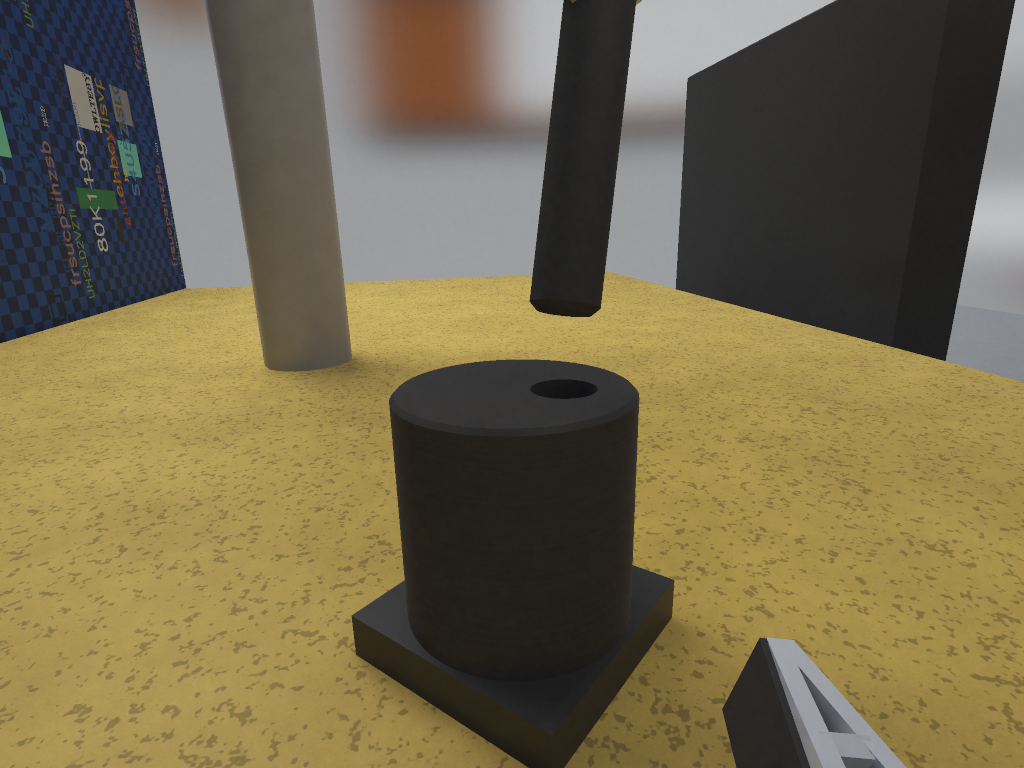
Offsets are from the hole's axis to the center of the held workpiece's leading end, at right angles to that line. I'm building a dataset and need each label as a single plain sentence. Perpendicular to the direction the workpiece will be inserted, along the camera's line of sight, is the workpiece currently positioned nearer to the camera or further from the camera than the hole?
It is positioned nearer to the camera.
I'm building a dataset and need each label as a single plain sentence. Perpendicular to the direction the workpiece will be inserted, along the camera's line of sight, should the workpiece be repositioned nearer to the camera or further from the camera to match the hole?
It should be repositioned further from the camera.
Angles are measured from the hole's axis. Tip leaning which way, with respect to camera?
Toward the camera.
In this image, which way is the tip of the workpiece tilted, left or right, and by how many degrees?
Left, 6.4 degrees
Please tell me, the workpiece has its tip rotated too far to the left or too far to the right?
Too far to the left.
